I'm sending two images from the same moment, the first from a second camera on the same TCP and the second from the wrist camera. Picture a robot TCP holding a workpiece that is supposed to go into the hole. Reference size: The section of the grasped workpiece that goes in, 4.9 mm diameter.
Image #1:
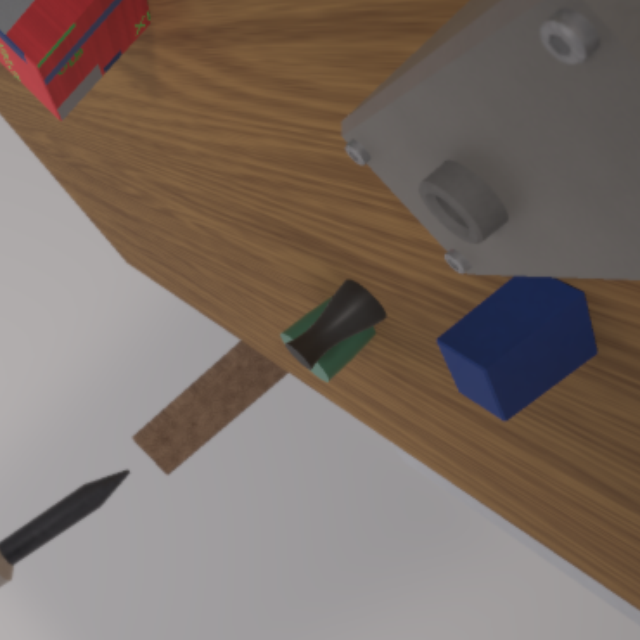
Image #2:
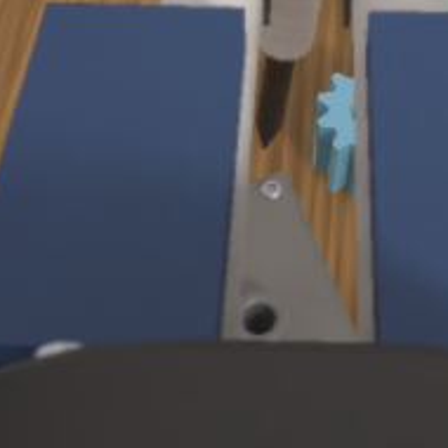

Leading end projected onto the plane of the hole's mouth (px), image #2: [265, 314]
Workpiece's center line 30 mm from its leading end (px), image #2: [286, 29]
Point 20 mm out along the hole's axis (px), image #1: [318, 322]
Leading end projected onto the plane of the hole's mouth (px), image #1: [441, 208]
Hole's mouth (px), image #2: [259, 316]
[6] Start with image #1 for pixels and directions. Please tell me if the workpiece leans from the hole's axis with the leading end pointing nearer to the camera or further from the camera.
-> Further
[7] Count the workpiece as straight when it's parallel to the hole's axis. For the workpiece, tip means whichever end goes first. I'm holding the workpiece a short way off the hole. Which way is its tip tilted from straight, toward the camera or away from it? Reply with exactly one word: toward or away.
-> away
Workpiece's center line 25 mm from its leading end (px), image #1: [10, 551]
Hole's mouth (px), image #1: [447, 214]
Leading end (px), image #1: [129, 470]
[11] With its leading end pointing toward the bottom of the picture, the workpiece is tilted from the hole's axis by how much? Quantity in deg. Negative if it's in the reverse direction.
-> 6
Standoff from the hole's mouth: 55 mm
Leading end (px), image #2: [264, 147]
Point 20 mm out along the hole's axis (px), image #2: [258, 261]
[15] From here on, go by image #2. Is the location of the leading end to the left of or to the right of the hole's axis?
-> Right
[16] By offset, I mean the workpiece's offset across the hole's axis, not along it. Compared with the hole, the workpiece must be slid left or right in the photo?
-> Left
